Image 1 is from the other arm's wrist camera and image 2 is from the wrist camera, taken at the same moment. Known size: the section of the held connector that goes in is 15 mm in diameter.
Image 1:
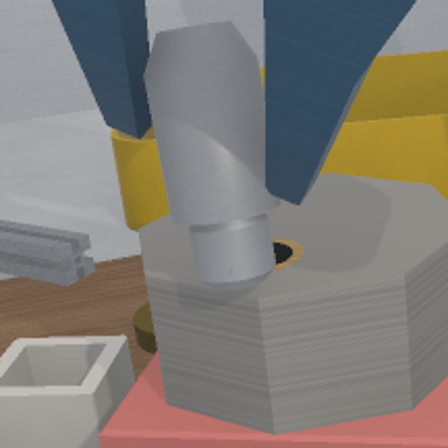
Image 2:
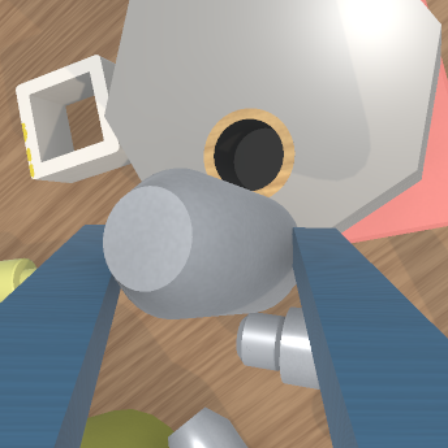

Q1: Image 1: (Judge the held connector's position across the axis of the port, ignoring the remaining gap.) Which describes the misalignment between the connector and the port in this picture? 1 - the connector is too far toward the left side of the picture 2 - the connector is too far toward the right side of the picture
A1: 1
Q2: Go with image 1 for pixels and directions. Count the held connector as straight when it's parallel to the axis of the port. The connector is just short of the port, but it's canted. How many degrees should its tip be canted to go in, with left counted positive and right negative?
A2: +2.6°
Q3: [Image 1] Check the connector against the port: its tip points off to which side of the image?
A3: Right
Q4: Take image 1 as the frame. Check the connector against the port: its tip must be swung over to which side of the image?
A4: Left
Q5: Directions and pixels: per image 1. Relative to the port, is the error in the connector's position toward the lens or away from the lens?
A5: Toward the lens
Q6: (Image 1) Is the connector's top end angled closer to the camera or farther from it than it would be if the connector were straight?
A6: It's angled farther from the camera.
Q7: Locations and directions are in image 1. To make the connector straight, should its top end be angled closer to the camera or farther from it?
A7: It should be angled closer to the camera.
